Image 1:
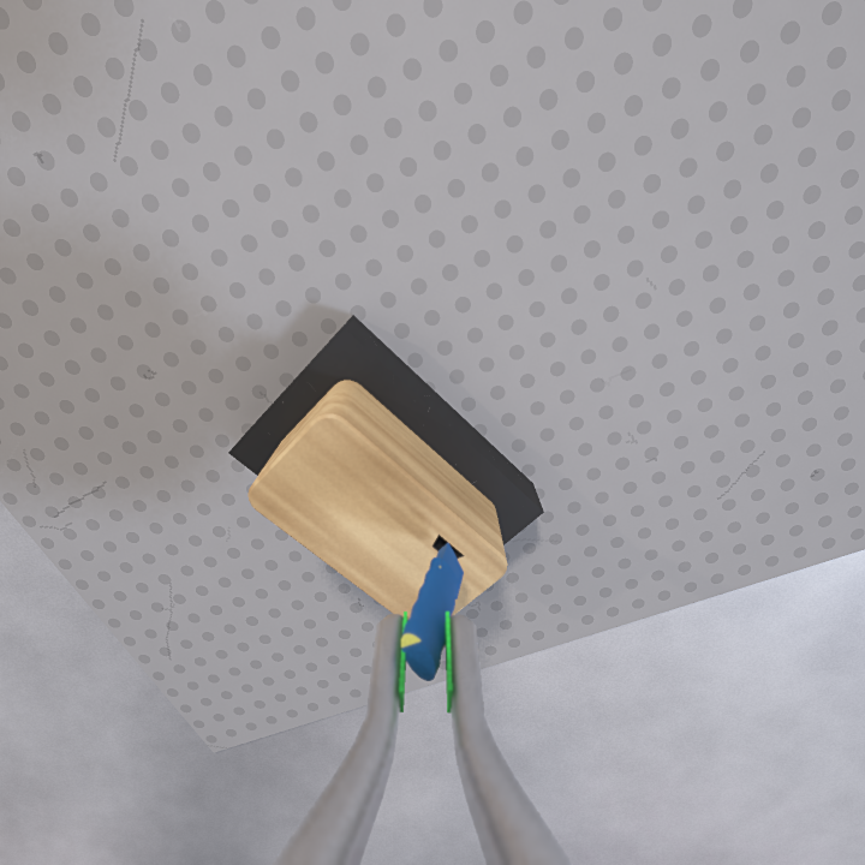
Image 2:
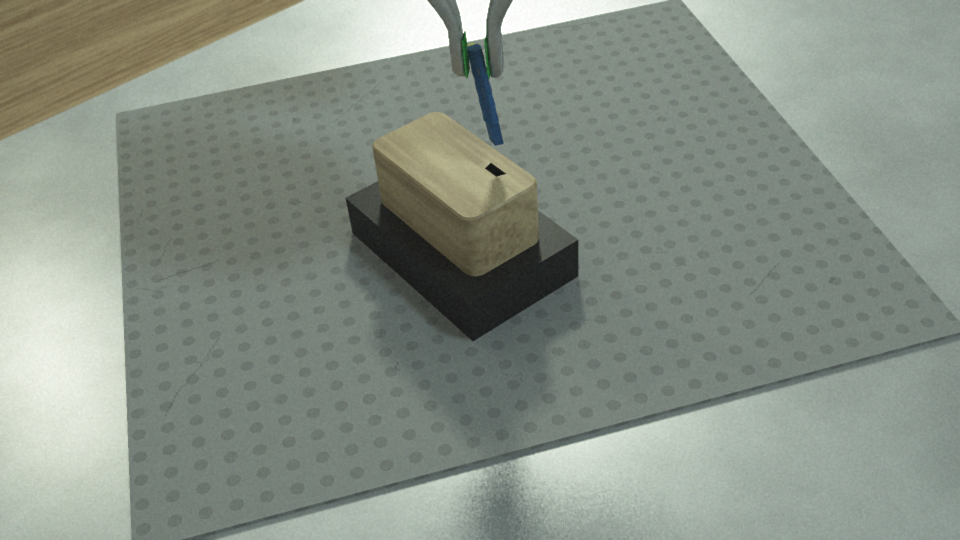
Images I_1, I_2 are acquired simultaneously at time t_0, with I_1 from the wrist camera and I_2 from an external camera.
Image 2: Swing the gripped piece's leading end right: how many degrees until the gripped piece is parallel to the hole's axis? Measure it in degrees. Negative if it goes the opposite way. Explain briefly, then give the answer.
Leading end at (496, 141)
30 mm back along its center line: (476, 59)
If it were straight, that would be at (490, 65)
The difference has a component of 13.9 px left
At about 3.11 px/mm, that's 13.9 / 3.11 = 4.5 mm
Its back end leans asin(4.5 / 30) = 9° that way, so its leading end points right
So: -9
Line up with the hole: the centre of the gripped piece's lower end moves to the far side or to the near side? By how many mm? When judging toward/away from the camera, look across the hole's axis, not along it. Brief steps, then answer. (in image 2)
Image 2: leading end at (496, 141), hole at (494, 170)
Image 1: leading end at (450, 559), hole at (446, 549)
Let g be the gap along the axis, d the offset away from image 2's camera, and s the offset to the right in image 2
s ≈ 1.3 mm
In image 2 it looks 9.6 mm out along the axis: 0.79 g + 0.61 d = 9.6
In image 1 it looks 2.0 mm out along the axis: 0.58 g - 0.81 d - 0.1 s = 2.0
Solving: g = 9.1 mm, d = 3.9 mm
So: near side, 3.9 mm
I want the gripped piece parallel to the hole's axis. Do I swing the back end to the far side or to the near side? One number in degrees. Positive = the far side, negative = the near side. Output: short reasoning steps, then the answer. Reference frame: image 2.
If it were straight, the gripped piece would be seen about 54° from end-on
It's seen about 65° from end-on
Its back end leans 65 - 54 = 11° to the far side, so its leading end points to the near side
So: -11
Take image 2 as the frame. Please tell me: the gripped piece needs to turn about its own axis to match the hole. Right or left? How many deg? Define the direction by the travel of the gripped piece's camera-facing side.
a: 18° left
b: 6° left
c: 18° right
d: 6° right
c
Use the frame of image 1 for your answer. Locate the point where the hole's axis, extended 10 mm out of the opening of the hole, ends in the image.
(447, 576)
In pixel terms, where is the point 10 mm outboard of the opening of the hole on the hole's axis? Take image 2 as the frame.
(492, 146)
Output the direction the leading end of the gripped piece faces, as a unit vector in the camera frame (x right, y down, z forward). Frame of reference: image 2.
[0.22, 0.83, 0.52]
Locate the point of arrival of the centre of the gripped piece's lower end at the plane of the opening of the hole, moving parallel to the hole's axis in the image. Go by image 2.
(497, 163)
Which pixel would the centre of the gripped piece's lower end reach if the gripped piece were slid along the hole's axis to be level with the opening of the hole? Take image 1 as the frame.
(449, 535)
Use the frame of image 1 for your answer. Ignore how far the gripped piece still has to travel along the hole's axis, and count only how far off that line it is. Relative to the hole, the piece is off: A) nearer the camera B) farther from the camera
A
